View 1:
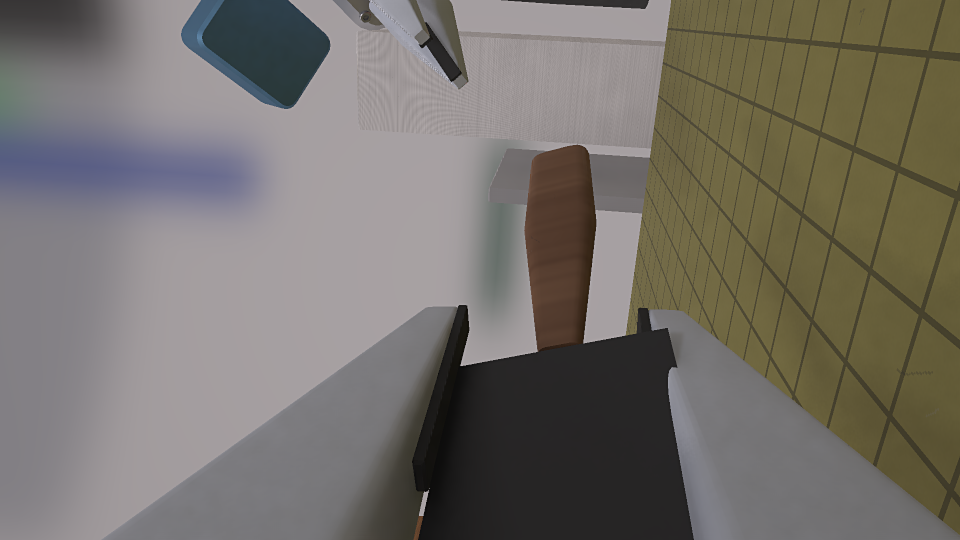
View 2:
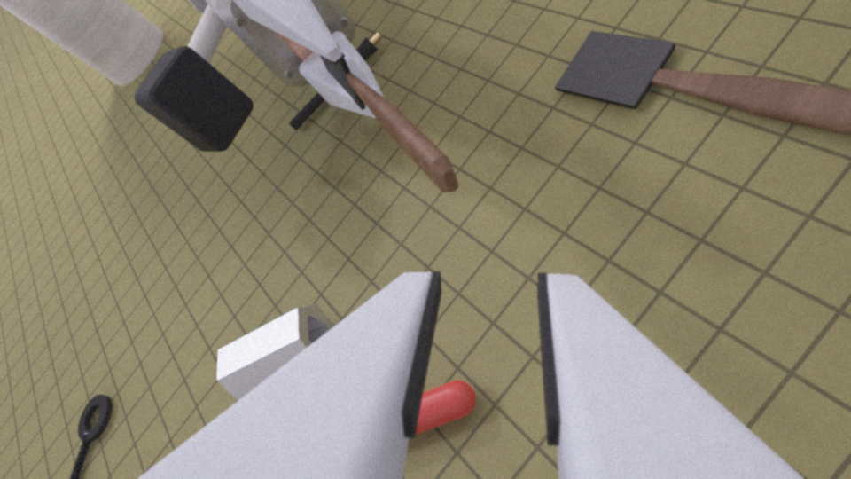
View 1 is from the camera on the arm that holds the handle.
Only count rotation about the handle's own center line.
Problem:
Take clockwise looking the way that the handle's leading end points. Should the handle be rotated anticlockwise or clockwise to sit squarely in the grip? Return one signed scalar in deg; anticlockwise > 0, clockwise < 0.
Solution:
-13.6
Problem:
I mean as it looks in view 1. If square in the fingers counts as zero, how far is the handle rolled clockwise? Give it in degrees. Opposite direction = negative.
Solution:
-13.6
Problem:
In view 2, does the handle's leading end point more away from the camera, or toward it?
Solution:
toward
